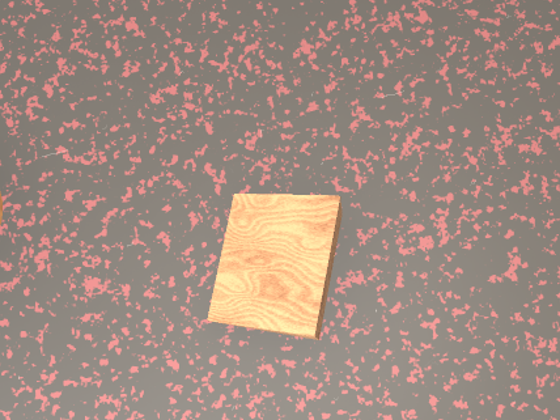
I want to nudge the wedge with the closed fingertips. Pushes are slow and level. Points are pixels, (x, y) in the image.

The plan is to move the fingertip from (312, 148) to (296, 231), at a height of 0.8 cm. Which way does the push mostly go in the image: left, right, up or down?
down

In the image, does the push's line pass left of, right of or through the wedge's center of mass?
Through it

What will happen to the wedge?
It slides along with almost no turn.
